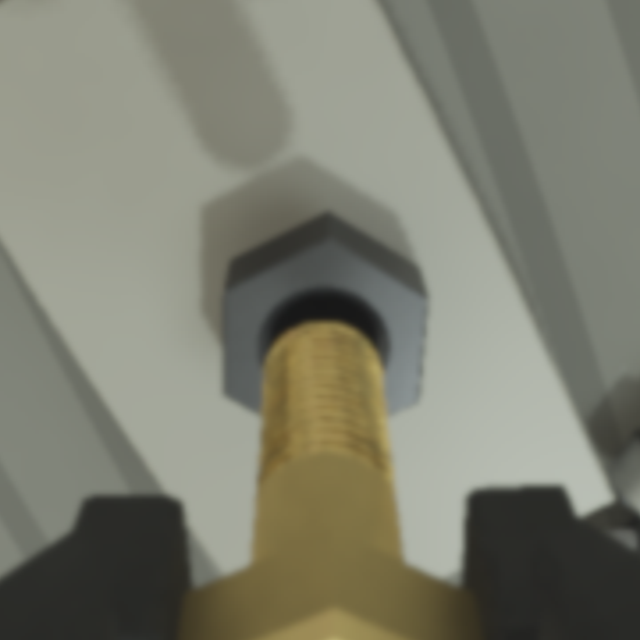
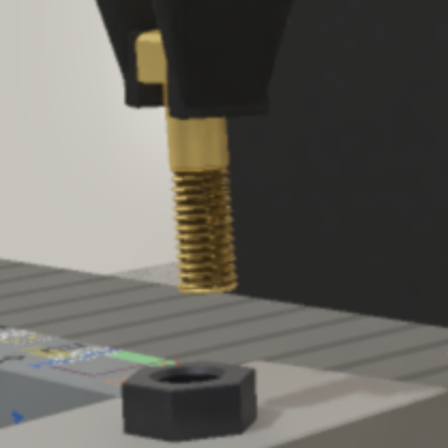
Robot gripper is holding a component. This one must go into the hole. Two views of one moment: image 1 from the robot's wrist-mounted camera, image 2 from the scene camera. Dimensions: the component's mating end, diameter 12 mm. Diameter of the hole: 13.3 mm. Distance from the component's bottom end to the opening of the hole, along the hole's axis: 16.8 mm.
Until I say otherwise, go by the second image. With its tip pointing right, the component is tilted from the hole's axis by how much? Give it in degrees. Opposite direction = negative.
+1

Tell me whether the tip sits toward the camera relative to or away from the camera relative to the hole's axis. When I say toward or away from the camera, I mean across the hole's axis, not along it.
Away
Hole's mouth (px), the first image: (323,348)
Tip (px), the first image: (323,373)
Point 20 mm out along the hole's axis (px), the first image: (326,430)
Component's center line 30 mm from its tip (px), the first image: (327,550)
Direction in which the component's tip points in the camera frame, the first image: [-0.01, -0.38, 0.93]
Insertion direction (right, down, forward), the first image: [-0.01, -0.36, 0.93]
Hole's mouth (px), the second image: (188,374)
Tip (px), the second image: (207,289)
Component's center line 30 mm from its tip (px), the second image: (196,138)
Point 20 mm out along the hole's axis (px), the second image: (183,275)
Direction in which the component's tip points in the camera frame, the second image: [0.05, 0.98, 0.20]
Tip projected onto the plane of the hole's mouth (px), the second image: (211,371)
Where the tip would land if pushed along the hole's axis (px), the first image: (321,310)
